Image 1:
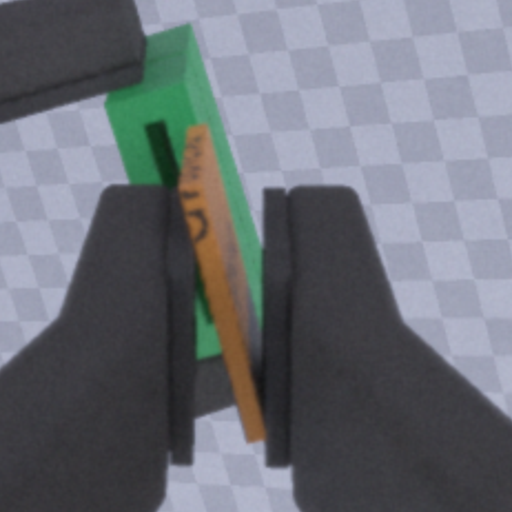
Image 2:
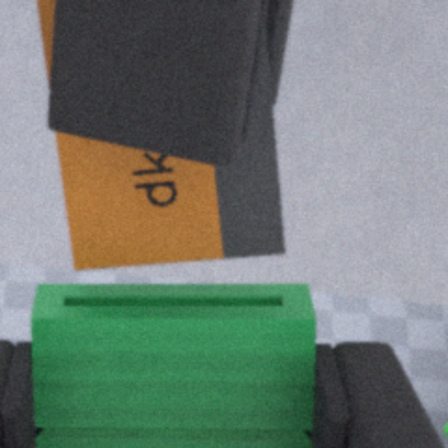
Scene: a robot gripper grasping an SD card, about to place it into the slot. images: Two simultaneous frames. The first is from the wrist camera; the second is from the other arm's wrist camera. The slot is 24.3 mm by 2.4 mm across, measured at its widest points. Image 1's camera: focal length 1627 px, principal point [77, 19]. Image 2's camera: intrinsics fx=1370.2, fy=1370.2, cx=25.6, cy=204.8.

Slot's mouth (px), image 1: [186, 224]
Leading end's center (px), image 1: [225, 231]
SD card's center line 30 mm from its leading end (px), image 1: [224, 309]
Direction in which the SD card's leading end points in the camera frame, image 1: [0.09, -0.11, 0.99]
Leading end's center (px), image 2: [179, 259]
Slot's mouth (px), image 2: [171, 300]
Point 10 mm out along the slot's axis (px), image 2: [171, 218]
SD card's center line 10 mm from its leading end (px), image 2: [169, 177]
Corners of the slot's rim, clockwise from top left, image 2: [64, 295], [280, 296], [282, 305], [63, 304]
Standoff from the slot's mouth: 3 mm
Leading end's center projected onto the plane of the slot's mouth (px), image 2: [179, 284]
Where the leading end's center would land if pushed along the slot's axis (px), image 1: [225, 221]
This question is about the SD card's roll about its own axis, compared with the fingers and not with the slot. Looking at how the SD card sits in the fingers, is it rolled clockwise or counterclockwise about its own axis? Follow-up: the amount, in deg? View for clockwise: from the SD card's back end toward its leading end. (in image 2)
Counterclockwise, 14°
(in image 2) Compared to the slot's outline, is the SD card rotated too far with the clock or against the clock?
with
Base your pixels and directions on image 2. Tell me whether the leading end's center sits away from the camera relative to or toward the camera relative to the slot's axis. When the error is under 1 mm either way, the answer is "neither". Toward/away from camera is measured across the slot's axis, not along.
Away
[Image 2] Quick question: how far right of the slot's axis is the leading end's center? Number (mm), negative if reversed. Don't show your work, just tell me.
1
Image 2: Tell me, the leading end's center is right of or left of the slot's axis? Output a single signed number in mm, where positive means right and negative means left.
1
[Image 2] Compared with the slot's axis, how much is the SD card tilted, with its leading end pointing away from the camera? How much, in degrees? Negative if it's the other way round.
-2
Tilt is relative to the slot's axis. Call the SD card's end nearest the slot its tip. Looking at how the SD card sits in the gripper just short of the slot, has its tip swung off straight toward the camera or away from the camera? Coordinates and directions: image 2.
Its tip has swung 2° toward the camera.
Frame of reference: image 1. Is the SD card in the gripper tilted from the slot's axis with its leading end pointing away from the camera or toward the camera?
Away
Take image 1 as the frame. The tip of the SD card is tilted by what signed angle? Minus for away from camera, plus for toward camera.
-6°
